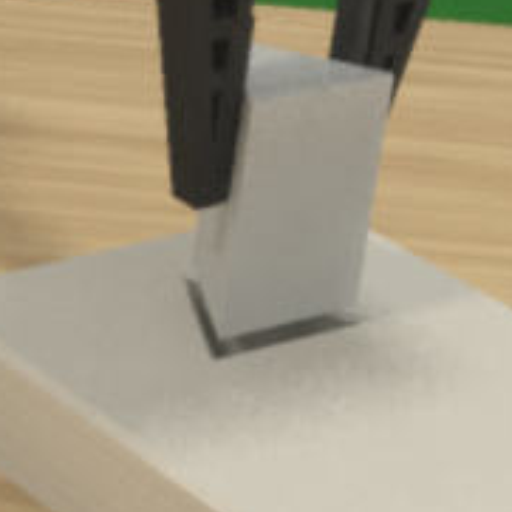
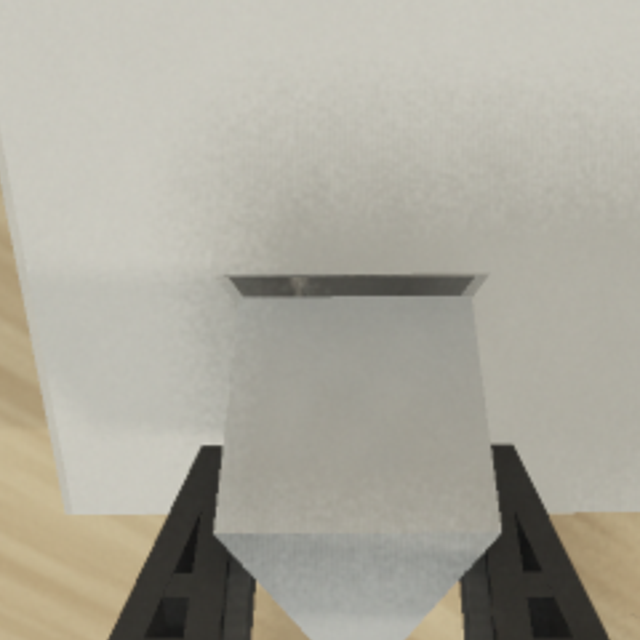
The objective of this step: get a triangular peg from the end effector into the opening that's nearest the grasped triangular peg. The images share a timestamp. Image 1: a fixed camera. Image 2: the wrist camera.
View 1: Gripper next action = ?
It's lined up and straight, so slide it straight in.
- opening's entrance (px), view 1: x=255, y=315
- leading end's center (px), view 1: x=255, y=302
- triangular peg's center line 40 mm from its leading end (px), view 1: x=287, y=79
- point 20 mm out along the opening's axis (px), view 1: x=271, y=206
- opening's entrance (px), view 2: x=352, y=338
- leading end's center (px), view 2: x=355, y=349
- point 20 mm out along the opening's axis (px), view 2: x=352, y=439
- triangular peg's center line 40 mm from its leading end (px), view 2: x=357, y=579
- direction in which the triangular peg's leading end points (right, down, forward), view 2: [0.01, -0.63, 0.77]
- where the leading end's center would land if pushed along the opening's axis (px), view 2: x=355, y=338
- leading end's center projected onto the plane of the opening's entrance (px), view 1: x=253, y=316

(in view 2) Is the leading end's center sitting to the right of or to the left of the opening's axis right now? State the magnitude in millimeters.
right, 0.4 mm
